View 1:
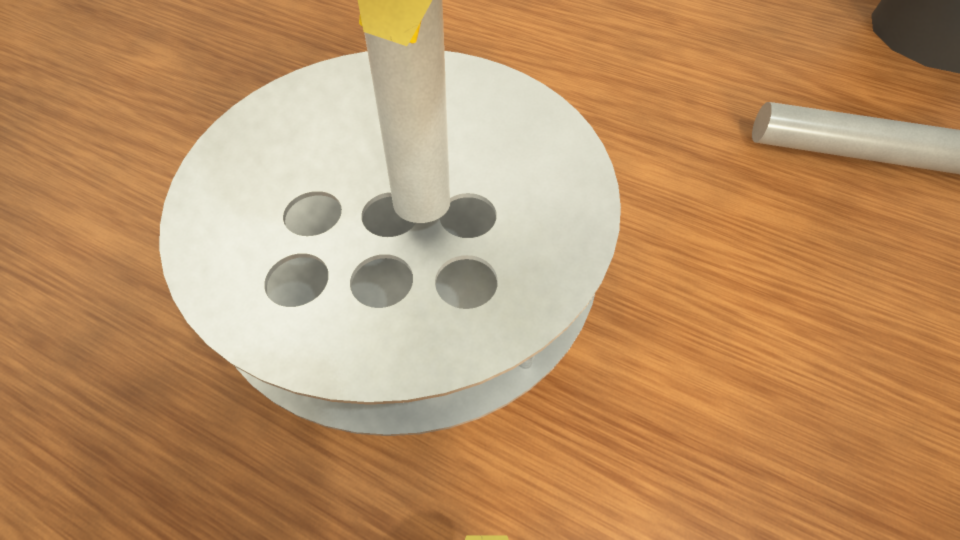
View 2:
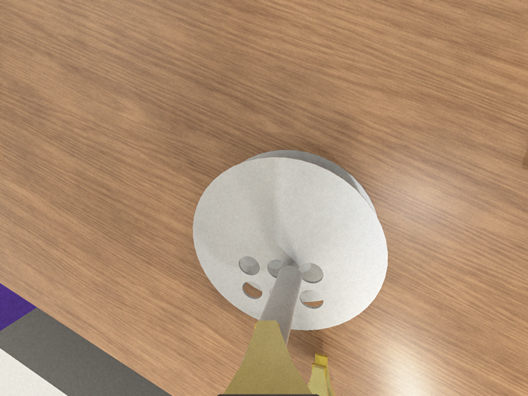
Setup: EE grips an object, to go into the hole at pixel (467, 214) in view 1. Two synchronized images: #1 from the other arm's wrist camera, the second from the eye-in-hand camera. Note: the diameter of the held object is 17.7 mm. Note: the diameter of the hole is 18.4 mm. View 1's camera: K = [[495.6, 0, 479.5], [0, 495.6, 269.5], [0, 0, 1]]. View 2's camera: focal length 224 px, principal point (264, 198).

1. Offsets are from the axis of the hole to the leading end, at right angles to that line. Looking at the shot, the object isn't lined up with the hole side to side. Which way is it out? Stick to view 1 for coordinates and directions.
Left
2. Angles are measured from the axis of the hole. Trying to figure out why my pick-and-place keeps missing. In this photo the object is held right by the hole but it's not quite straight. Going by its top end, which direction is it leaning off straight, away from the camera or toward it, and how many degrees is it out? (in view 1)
Away from the camera, 5°
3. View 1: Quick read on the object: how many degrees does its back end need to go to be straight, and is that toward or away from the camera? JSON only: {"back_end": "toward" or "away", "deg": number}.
{"back_end": "toward", "deg": 5}
